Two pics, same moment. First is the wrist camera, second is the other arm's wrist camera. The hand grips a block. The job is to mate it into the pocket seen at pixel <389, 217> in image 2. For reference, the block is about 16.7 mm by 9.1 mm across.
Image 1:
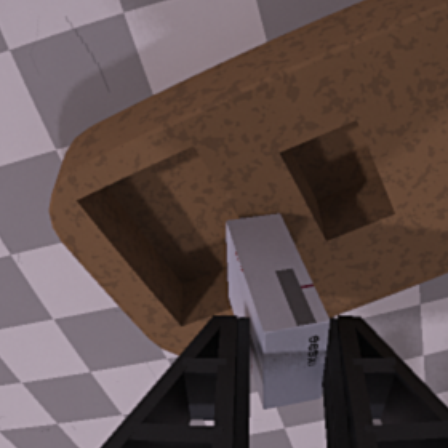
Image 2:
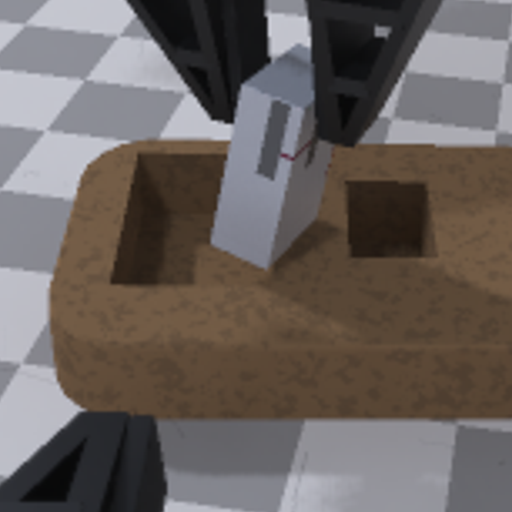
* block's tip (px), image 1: [253, 256]
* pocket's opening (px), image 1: [340, 184]
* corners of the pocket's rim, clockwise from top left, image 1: [279, 152], [356, 120], [395, 213], [326, 241]
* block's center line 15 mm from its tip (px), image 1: [275, 315]
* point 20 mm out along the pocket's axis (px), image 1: [365, 269]
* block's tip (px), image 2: [265, 231]
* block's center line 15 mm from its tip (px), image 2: [284, 145]
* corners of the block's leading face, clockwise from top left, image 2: [209, 245], [263, 194], [316, 217], [266, 270]
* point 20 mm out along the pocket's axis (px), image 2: [398, 102]
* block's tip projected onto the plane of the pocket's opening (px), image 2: [265, 239]
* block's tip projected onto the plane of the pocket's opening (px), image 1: [252, 250]
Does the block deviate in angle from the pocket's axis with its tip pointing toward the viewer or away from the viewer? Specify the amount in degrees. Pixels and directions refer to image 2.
0°
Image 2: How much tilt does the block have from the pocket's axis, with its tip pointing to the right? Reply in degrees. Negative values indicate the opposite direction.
-10
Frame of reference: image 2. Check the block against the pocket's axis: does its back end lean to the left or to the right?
right
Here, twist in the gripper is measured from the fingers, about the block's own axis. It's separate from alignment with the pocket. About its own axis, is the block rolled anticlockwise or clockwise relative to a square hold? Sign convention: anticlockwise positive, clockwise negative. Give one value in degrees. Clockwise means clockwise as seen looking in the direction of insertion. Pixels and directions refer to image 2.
1
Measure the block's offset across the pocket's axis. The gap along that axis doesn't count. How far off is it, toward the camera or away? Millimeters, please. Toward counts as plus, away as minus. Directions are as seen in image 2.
+6.9 mm
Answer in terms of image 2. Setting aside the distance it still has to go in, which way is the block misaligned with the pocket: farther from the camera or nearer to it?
Nearer
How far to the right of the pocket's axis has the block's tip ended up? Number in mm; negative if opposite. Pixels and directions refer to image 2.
-18.5
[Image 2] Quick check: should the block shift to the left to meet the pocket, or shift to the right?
It should shift to the right.
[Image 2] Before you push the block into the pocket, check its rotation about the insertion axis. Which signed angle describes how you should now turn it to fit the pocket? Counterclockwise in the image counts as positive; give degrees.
+26°
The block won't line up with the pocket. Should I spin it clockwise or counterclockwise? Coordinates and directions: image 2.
Spin it 26° counterclockwise.
